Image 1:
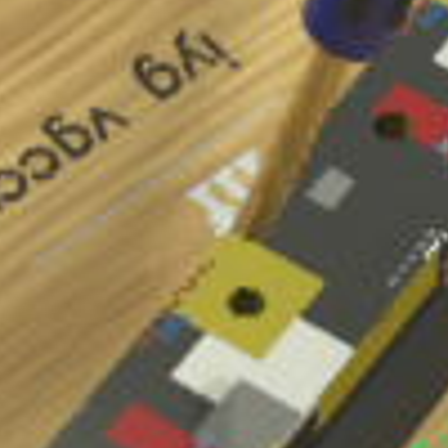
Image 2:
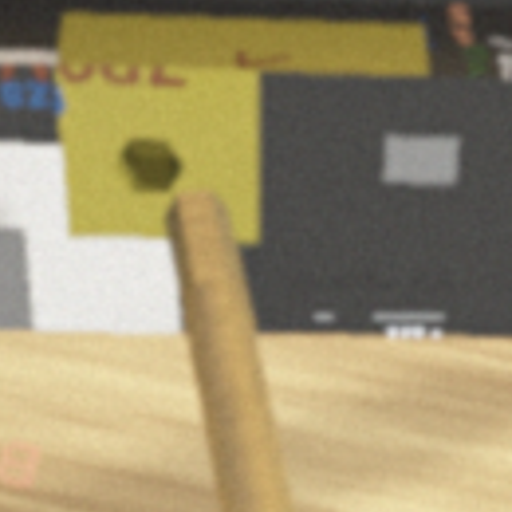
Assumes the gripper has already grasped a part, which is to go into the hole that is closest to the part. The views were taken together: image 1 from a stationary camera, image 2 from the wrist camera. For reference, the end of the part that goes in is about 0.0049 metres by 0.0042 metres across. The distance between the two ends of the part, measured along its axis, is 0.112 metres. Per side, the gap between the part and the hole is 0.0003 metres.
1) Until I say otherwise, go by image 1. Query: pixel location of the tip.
[250, 229]
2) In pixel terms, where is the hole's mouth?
[246, 303]
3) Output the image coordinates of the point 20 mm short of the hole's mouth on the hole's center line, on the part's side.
[248, 213]
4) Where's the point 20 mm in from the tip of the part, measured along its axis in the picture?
[294, 137]
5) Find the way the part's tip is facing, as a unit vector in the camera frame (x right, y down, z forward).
[-0.28, 0.55, 0.79]
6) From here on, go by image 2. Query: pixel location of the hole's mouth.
[149, 166]
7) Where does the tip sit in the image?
[195, 209]
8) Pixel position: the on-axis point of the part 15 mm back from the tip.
[225, 353]
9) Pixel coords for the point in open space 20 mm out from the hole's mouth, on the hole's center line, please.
[136, 305]
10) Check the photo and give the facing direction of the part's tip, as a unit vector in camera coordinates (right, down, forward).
[-0.23, -0.79, 0.57]
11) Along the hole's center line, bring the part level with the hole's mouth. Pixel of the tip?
[198, 143]
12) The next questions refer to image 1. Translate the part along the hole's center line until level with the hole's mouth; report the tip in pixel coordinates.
[249, 274]
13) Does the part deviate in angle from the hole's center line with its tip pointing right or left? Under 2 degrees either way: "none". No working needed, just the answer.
Left
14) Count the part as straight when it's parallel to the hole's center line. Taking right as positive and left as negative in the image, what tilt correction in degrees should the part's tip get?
15°
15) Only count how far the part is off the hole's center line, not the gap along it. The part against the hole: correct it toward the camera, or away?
toward the camera
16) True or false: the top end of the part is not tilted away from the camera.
False
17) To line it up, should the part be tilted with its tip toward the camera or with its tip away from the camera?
Tilt it 2° with its tip away from the camera.
